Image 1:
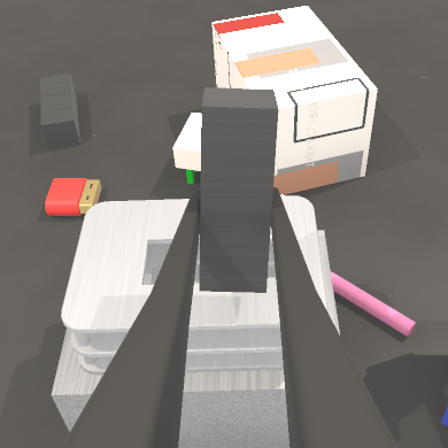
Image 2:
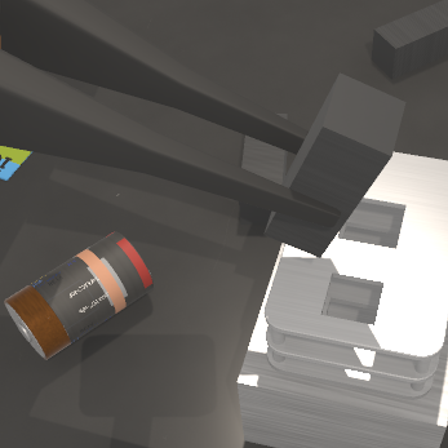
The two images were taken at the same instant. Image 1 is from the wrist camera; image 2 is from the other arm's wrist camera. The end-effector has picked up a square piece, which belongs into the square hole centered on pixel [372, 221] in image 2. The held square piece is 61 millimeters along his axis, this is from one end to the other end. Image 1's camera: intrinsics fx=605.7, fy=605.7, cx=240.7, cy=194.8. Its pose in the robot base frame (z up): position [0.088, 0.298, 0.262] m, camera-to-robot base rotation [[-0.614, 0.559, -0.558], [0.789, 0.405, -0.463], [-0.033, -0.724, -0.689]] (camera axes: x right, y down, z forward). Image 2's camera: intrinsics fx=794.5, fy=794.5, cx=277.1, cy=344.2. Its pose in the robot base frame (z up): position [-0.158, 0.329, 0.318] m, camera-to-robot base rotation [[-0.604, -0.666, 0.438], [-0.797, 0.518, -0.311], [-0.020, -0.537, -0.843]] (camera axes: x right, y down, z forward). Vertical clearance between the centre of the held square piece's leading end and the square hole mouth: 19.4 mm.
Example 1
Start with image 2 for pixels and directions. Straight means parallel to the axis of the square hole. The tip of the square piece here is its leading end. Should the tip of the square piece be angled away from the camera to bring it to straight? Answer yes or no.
no
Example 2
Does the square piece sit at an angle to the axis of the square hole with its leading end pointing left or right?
left
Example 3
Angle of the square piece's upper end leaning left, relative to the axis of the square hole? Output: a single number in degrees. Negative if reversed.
-19
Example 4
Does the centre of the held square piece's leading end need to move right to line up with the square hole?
yes
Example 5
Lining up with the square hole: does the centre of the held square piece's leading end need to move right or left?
right
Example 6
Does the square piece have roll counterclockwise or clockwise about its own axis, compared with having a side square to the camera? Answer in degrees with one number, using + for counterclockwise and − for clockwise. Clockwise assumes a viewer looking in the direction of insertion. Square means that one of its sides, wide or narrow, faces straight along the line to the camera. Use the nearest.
11
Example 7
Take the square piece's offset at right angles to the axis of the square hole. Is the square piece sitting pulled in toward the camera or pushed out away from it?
Pulled in toward the camera, 19.6 mm.
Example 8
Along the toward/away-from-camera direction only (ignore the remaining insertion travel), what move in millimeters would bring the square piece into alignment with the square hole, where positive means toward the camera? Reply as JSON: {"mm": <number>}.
{"mm": -19.6}
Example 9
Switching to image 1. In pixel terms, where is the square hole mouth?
(174, 260)
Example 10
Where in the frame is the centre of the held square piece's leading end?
(232, 274)
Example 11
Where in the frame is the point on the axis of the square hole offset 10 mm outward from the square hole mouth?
(171, 243)
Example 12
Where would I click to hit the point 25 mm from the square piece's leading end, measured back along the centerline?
(235, 207)
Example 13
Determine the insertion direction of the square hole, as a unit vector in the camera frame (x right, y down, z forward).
[0.03, 0.72, 0.69]
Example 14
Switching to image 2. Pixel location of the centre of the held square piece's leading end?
(299, 222)
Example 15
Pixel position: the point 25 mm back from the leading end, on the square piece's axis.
(323, 183)
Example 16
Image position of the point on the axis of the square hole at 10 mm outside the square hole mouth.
(374, 203)
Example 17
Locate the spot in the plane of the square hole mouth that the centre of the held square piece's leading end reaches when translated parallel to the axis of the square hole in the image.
(299, 256)
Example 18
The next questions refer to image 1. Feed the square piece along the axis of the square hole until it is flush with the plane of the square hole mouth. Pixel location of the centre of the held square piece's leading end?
(235, 308)
